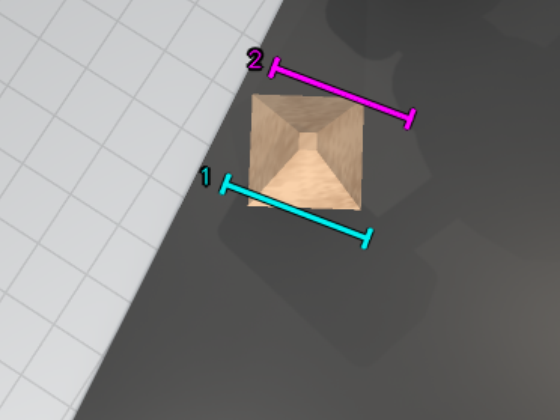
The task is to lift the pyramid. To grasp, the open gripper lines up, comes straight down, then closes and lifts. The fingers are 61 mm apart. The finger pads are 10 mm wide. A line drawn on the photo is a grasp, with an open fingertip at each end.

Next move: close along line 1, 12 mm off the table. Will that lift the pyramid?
No
